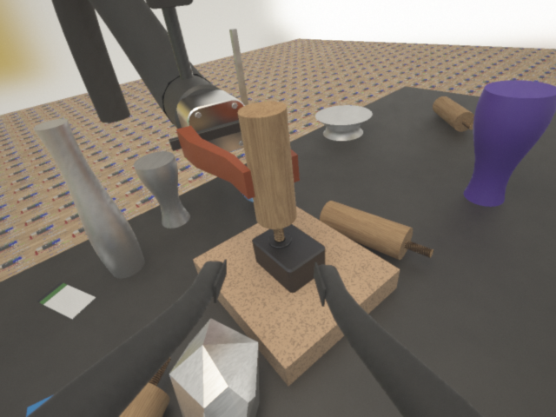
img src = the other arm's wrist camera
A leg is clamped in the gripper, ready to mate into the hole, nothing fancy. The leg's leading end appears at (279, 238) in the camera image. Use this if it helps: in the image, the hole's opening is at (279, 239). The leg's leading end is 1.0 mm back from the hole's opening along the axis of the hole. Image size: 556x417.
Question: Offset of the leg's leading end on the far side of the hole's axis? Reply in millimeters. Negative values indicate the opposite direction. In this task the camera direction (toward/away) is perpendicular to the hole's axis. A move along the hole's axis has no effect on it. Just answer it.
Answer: 0.0

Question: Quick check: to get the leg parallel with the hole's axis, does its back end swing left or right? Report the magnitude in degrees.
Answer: 0°

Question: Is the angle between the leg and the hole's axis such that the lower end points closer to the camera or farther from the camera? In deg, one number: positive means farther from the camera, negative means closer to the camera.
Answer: 0

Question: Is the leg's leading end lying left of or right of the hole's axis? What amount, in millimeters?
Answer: 0.2 mm left
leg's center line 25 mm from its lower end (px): (276, 212)
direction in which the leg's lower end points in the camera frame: [0.10, 0.81, 0.58]
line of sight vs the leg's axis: 49°
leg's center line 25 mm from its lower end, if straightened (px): (276, 212)
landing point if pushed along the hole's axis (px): (279, 239)
